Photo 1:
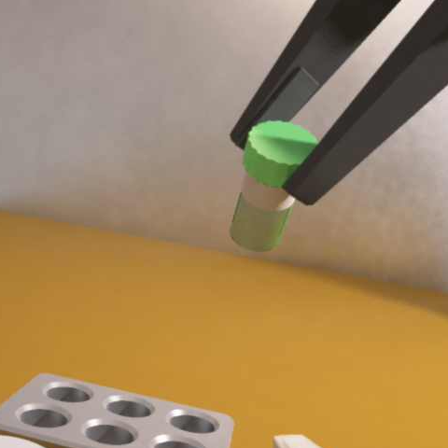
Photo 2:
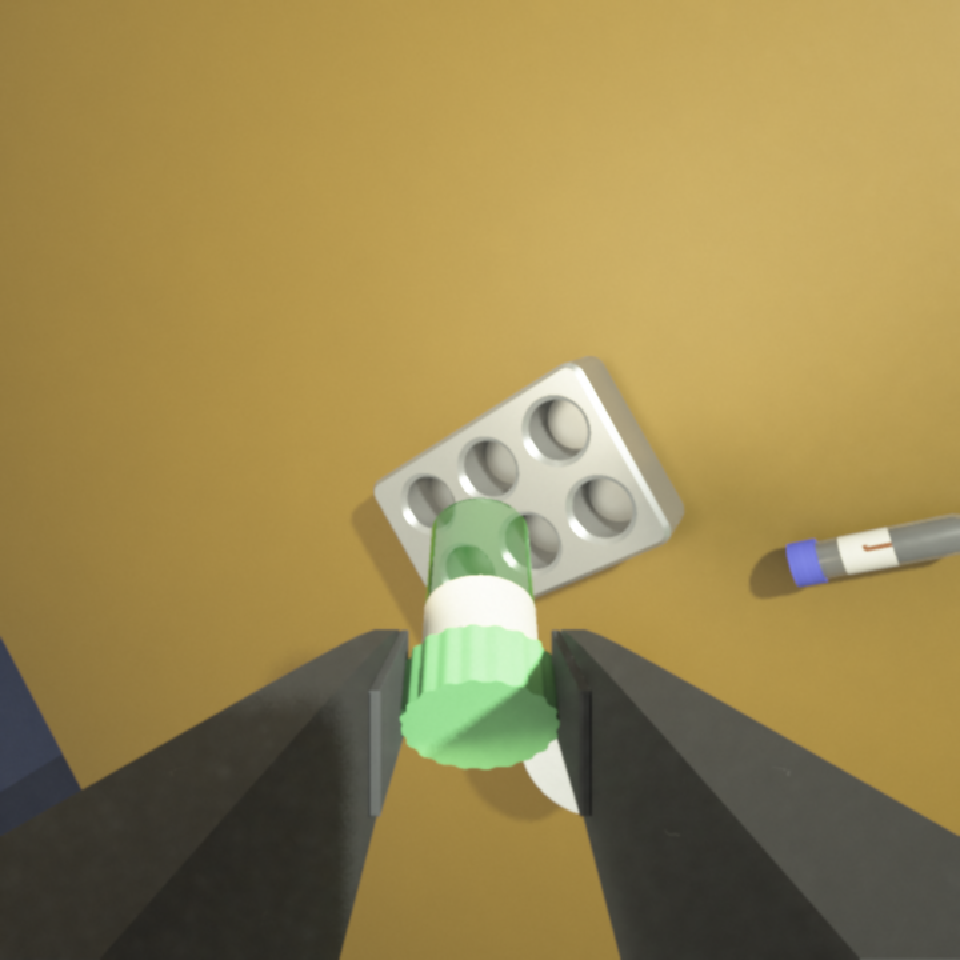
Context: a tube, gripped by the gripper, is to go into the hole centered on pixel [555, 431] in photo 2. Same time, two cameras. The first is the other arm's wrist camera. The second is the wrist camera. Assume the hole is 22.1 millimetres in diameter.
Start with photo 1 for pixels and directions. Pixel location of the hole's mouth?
[192, 421]
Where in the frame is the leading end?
[253, 235]
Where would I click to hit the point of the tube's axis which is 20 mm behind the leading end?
[265, 199]
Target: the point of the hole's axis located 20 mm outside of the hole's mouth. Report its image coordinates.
[199, 382]
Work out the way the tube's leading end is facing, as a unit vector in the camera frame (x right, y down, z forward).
[-0.08, 0.64, 0.76]
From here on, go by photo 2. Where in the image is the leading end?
[479, 532]
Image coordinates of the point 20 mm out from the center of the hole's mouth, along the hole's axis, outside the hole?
[533, 443]
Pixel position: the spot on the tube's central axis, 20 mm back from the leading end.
[479, 601]
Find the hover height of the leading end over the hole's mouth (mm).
94.4
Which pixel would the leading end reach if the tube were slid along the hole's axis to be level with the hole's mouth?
[604, 441]
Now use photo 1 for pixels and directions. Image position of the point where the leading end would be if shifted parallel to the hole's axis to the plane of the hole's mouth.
[217, 437]
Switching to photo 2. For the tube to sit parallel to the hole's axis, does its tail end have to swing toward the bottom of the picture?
no
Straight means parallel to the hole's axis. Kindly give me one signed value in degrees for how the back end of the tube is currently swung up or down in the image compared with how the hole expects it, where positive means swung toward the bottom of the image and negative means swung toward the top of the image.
+21.6°
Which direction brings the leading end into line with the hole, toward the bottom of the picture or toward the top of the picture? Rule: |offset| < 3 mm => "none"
none
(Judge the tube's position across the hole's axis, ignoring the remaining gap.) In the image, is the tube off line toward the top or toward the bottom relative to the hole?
Toward the bottom
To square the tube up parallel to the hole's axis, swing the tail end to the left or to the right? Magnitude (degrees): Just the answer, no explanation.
24.8° left
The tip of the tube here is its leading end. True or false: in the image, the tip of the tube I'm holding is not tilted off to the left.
False
